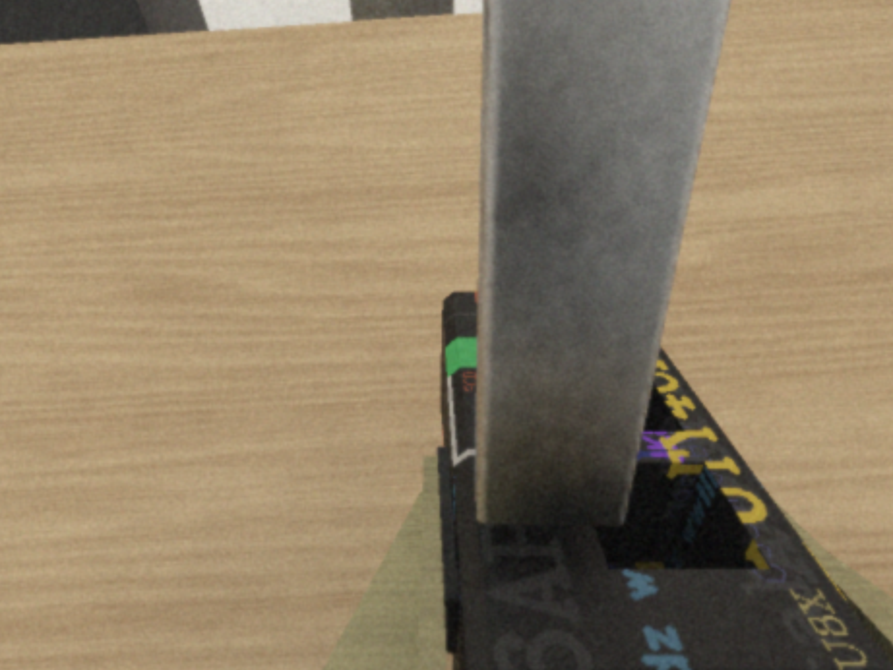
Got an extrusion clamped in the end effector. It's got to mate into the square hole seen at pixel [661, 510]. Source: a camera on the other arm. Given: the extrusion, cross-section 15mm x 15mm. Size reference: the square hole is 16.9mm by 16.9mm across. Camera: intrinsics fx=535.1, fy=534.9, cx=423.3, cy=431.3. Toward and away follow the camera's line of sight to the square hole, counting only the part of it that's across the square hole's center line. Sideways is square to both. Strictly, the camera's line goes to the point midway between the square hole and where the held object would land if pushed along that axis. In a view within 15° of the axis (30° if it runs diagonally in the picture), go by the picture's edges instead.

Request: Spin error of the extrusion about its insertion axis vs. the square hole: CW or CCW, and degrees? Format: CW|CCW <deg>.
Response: CW 4

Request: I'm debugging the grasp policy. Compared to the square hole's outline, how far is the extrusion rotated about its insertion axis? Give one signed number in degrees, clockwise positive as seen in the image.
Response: 4°

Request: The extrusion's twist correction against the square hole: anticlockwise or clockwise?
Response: The twist correction is anticlockwise.

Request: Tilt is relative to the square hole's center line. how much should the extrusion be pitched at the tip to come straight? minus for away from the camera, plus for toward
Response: -5°

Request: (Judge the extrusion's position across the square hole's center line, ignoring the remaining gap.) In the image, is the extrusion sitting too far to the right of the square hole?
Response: No

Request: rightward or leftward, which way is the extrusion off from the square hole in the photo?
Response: leftward

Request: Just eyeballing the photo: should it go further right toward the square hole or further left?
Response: It should go further right.

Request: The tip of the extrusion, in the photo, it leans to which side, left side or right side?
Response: right

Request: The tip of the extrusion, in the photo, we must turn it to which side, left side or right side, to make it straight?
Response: left

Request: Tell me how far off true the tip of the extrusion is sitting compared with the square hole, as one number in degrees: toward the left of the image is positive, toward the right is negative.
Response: -4°
